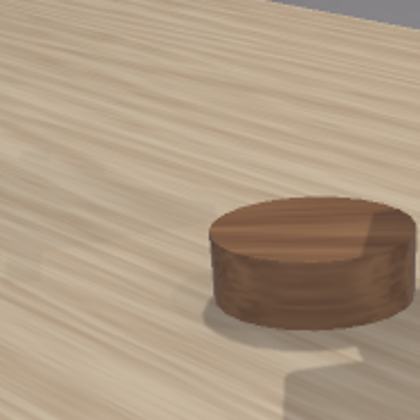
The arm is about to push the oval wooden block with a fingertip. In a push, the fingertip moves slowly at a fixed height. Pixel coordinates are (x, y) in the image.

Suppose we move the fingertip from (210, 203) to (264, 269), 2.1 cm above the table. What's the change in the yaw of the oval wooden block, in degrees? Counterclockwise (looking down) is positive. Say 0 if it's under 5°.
45
